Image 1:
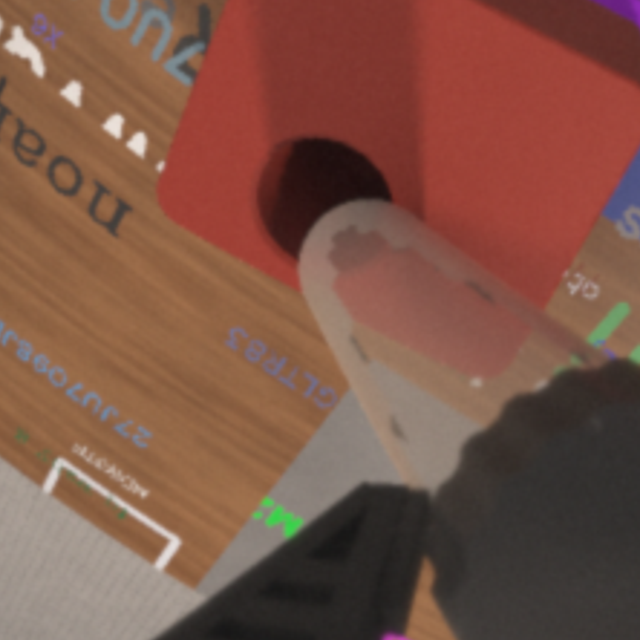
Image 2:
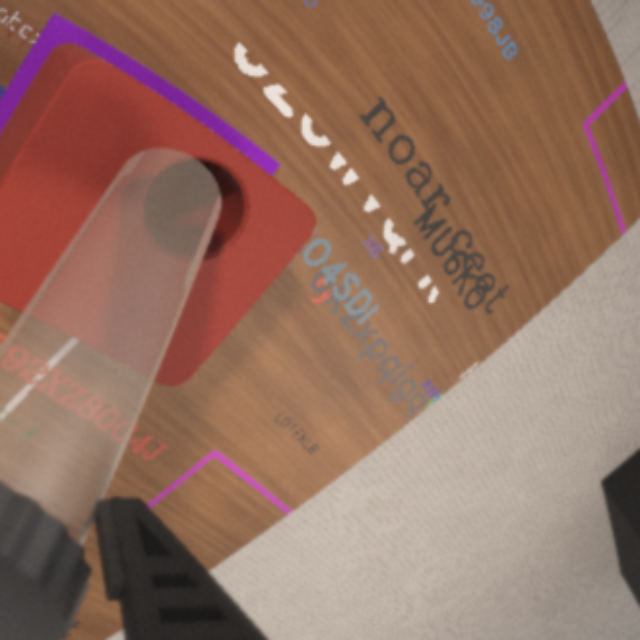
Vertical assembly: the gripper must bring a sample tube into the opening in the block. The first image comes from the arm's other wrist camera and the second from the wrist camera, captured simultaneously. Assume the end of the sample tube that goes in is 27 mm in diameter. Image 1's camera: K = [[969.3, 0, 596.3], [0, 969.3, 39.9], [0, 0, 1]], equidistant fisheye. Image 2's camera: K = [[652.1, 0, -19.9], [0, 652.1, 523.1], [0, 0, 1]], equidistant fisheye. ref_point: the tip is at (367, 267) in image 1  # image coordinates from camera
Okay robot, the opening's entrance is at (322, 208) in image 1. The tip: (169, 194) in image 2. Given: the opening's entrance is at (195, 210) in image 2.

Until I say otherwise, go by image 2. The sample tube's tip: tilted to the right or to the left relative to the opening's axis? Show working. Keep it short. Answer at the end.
Tip at (169, 194)
50 mm back along its center line: (111, 303)
If it were straight, that would be at (232, 278)
The difference has a component of 106.2 px to the left
At about 4.92 px/mm, that's 106.2 / 4.92 = 21.6 mm
Its tail end leans asin(21.6 / 50) = 26° that way, so its tip points to the right
Answer: Right

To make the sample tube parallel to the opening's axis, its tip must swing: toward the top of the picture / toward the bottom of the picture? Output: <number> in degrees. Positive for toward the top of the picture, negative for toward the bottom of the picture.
-12

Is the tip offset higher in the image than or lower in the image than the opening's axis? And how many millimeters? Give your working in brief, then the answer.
Tip at (169, 194), opening at (195, 210)
Gap along the axis ≈ 10.8 mm
Pushed straight in, it lands at (159, 182)
Its miss has a component of 24.8 px toward the top of the picture
Scale that way ≈ 3.39 px/mm
Offset = 24.8 / 3.39 = 7.3 mm
Answer: Higher, 7.3 mm
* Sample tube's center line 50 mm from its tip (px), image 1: (434, 345)
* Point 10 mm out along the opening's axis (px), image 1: (308, 228)
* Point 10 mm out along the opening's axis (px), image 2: (206, 223)
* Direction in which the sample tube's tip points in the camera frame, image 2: [0.43, -0.78, 0.45]
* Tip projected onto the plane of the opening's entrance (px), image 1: (379, 243)

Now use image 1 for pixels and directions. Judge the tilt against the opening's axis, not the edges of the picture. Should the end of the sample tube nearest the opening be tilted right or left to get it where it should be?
right

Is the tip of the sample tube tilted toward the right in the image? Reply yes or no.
no
